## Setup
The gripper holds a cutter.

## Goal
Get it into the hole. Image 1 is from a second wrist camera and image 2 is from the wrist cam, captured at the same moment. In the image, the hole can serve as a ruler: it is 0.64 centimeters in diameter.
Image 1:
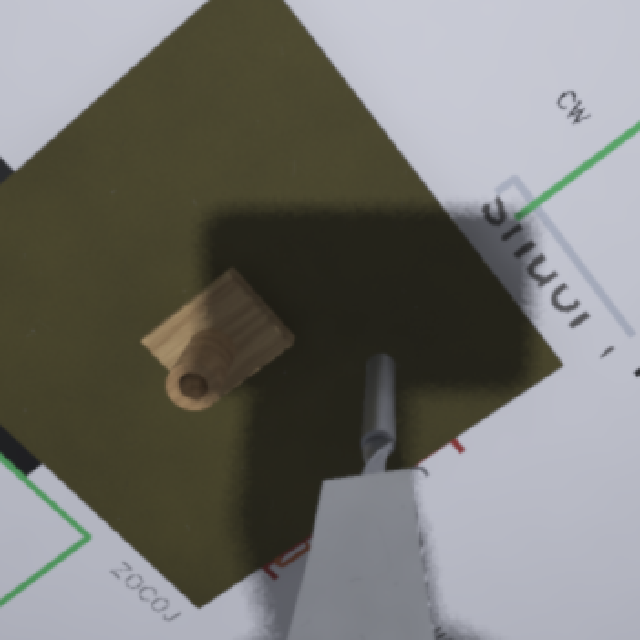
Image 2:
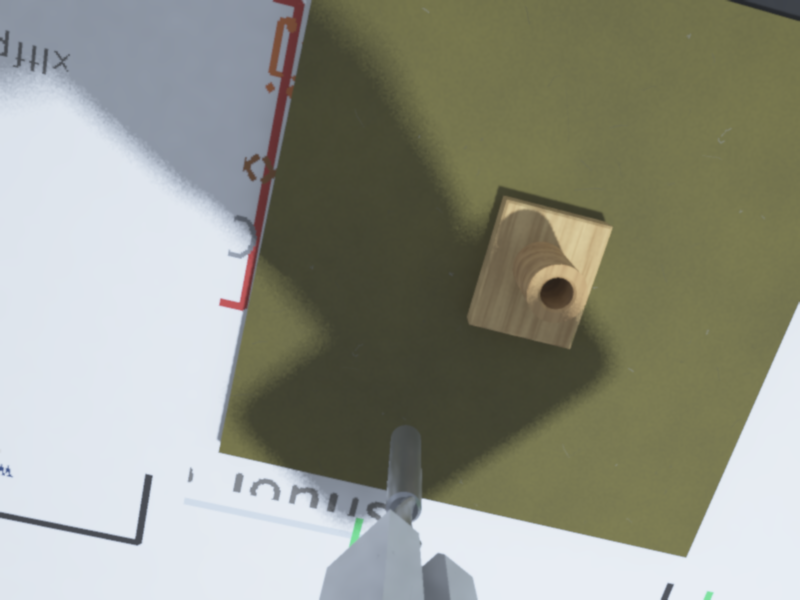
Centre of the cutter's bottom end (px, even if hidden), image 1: (380, 364)
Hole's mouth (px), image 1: (192, 386)
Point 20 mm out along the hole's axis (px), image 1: (165, 437)
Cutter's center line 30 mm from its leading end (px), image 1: (377, 452)
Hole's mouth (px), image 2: (557, 294)
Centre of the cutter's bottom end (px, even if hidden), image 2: (405, 437)
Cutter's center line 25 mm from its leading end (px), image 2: (404, 500)
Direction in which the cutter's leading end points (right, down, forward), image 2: [0.02, -0.24, 0.97]
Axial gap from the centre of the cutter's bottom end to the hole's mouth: 1.5 mm
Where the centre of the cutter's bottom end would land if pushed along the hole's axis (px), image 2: (405, 434)
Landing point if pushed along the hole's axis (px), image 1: (380, 361)
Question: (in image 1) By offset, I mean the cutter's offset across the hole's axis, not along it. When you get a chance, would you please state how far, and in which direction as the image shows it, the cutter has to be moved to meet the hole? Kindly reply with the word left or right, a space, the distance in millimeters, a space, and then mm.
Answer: left 37.3 mm
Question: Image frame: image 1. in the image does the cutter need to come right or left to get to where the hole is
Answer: left
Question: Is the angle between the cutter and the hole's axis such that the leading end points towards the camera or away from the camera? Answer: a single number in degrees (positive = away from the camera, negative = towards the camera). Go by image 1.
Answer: -4
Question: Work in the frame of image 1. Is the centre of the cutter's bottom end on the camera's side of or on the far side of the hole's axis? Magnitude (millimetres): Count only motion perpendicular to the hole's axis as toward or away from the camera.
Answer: Camera's side, 16.8 mm
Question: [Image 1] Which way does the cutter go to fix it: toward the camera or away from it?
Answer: Away from the camera, 16.8 mm.
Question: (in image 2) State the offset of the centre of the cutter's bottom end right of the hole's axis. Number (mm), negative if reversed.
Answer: -35.2
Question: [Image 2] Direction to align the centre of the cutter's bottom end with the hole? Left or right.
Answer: Right
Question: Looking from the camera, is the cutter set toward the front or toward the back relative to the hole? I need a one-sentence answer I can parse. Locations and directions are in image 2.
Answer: It is set toward the back.
